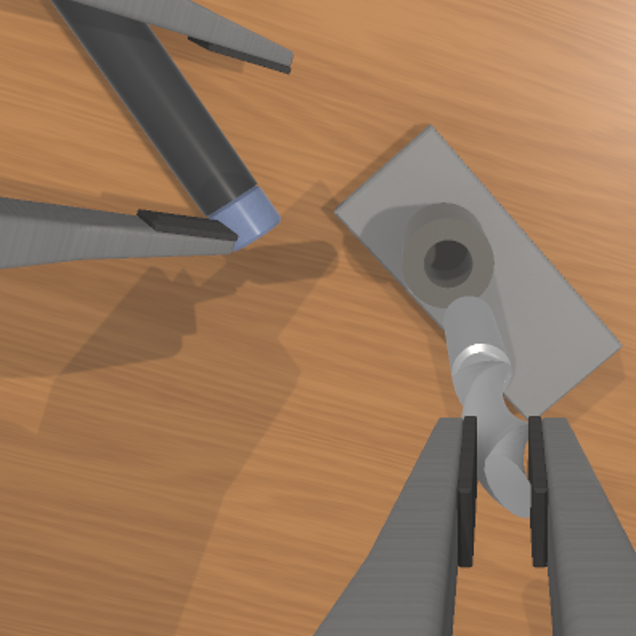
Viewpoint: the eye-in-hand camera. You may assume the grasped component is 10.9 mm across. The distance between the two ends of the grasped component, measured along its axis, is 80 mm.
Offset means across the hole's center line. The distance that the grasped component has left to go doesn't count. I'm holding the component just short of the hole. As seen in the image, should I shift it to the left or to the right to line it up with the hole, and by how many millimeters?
To the left, 2.1 mm
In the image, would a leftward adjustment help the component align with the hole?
Yes
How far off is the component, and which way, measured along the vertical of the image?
2.4 mm toward the bottom
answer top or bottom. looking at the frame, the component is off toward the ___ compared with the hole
bottom
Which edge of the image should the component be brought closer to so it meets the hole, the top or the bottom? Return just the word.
top
